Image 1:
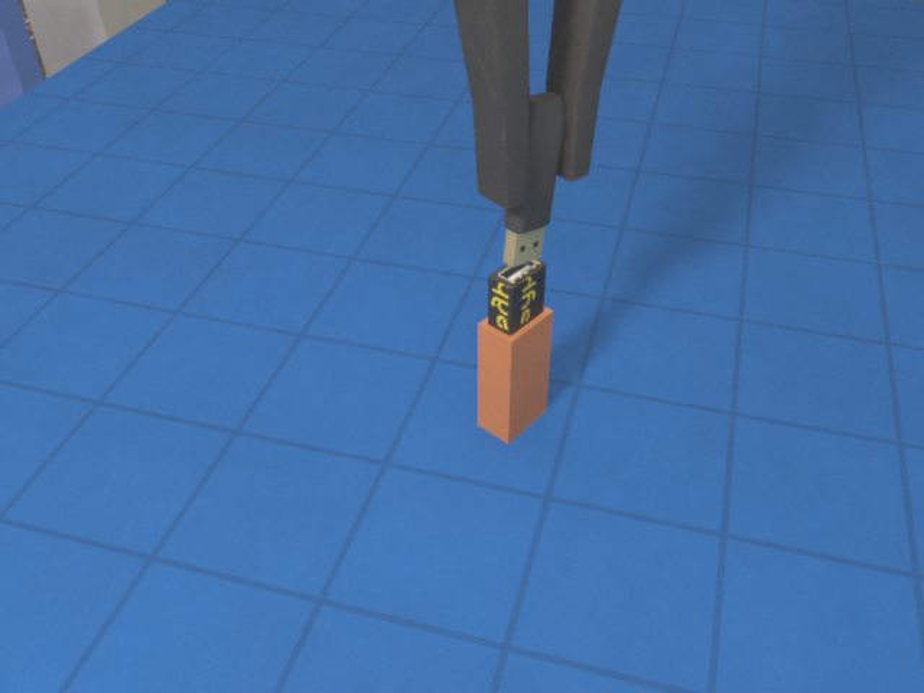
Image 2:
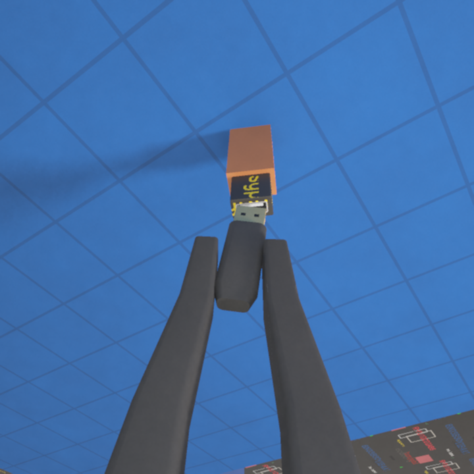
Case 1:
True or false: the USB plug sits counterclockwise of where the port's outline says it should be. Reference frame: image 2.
False.
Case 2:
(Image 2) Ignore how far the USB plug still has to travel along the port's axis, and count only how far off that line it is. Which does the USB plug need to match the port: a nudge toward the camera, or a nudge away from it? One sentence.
It needs a nudge away from the camera.
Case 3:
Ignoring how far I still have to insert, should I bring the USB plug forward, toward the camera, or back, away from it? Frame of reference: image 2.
I should bring it back.
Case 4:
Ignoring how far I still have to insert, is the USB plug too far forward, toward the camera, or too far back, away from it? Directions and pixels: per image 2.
It's too far forward.
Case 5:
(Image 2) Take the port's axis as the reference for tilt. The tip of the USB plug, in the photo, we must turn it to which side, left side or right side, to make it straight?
left
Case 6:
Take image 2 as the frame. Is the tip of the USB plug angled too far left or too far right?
Too far right
